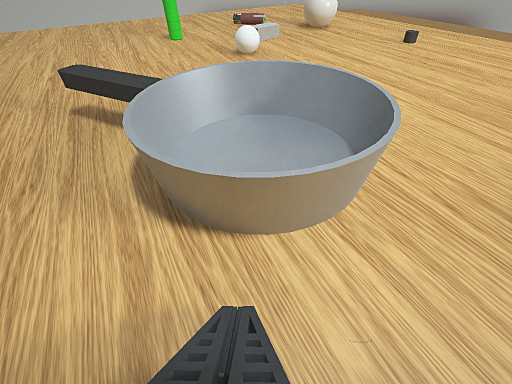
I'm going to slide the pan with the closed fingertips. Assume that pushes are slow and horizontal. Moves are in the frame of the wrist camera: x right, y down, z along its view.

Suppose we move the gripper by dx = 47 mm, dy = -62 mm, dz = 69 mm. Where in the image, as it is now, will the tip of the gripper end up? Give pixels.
[319, 169]

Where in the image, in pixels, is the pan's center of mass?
[251, 138]

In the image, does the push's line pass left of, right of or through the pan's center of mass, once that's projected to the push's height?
Right of it

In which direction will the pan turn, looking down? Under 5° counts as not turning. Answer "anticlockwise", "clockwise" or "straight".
anticlockwise
